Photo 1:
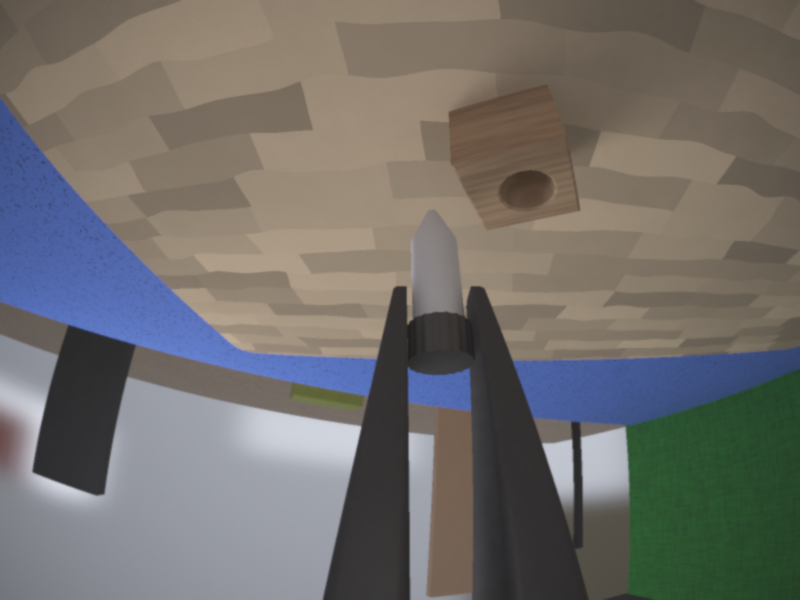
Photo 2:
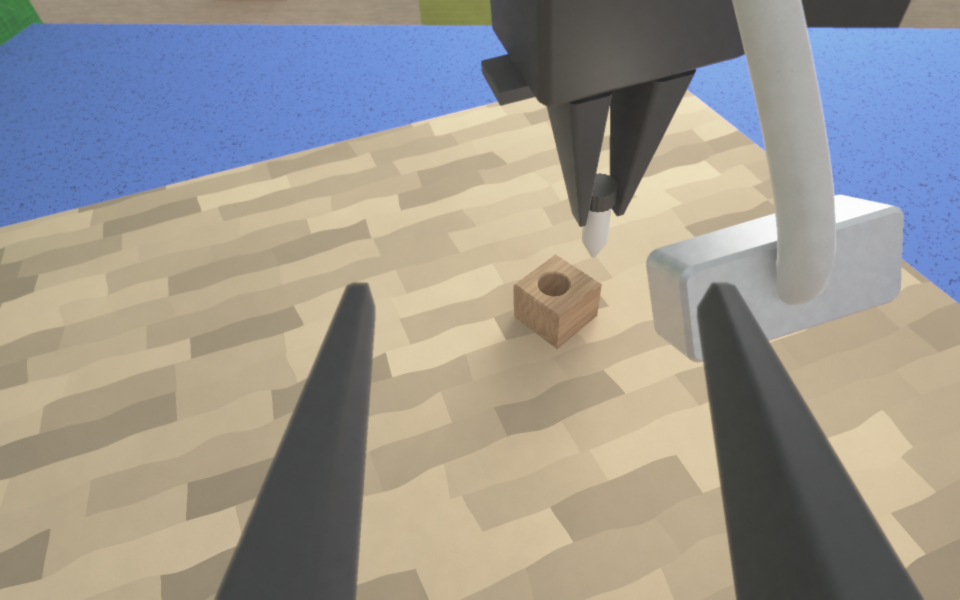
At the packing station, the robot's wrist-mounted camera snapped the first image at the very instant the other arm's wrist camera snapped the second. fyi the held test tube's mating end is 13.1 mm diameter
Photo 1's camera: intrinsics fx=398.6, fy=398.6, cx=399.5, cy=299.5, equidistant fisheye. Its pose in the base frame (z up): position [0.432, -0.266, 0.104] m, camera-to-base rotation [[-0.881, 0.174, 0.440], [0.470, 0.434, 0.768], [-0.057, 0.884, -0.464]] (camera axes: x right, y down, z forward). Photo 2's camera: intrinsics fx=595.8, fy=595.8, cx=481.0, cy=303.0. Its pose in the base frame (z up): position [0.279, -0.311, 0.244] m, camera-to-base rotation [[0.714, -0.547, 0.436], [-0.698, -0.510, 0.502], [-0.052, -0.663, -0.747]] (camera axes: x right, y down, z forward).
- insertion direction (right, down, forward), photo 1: [0.06, -0.88, 0.46]
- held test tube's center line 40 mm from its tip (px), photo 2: (598,197)
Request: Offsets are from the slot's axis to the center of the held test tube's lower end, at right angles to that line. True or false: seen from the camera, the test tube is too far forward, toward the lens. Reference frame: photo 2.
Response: False
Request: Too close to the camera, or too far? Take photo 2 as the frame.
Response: Too far.
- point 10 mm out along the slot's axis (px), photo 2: (554,269)
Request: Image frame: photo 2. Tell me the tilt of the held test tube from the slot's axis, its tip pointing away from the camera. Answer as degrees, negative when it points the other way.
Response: 4
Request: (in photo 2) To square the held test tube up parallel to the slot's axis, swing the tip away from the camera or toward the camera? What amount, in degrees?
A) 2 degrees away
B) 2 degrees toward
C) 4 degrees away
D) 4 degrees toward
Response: D
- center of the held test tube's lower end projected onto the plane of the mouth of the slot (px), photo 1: (432,212)
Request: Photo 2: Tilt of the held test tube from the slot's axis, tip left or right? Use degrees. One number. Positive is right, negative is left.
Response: 2
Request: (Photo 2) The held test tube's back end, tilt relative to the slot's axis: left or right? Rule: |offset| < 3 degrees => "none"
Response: none
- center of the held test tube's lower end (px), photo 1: (432,213)
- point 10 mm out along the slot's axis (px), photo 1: (532,218)
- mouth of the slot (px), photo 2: (553,283)
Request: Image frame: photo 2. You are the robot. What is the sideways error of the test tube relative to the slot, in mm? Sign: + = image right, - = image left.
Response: +18.8 mm
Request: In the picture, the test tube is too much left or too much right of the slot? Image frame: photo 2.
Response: Too much right
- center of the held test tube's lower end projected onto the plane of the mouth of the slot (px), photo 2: (593,255)
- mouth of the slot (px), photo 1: (527,192)
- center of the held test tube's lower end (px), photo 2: (593,255)
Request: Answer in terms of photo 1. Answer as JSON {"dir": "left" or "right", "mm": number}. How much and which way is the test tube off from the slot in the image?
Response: {"dir": "left", "mm": 28.7}
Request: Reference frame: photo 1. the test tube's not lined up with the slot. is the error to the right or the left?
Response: to the left
